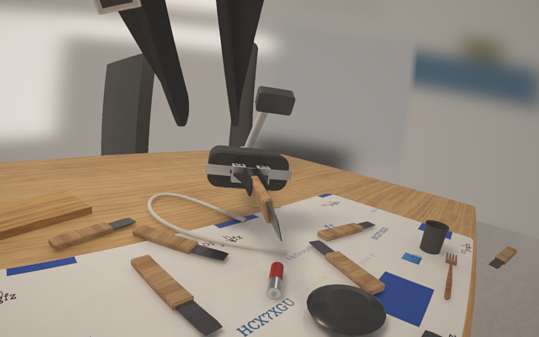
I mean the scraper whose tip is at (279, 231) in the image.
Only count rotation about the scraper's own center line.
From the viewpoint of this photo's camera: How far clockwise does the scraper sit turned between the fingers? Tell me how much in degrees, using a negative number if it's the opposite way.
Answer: -18
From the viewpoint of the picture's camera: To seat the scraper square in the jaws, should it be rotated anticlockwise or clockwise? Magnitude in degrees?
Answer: clockwise, 18°
